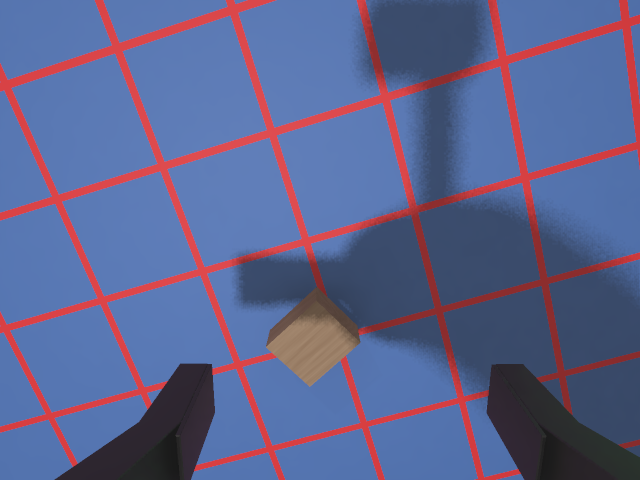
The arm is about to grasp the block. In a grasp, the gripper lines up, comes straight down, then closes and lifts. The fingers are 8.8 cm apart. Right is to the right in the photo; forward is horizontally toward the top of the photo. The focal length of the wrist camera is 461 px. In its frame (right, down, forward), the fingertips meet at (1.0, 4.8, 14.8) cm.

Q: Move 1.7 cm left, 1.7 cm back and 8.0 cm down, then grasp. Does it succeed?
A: Yes.

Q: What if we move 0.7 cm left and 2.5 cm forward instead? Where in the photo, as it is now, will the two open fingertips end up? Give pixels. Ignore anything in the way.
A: (186, 317) and (473, 317)

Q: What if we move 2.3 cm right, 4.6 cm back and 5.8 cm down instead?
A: (295, 405) and (484, 405)

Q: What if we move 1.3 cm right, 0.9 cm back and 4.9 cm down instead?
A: (272, 342) and (477, 342)

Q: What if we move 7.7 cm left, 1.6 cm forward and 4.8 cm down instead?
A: (50, 287) and (264, 288)
